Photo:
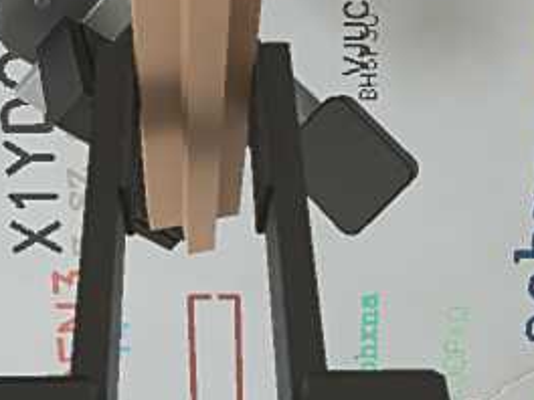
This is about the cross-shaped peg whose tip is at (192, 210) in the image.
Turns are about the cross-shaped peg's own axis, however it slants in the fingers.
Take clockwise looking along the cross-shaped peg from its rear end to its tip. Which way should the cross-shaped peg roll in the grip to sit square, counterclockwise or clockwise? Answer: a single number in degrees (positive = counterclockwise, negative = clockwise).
-10
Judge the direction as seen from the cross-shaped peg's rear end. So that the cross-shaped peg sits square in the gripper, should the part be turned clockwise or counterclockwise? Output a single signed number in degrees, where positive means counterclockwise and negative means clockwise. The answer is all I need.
-10
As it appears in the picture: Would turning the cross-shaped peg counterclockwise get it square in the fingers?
no
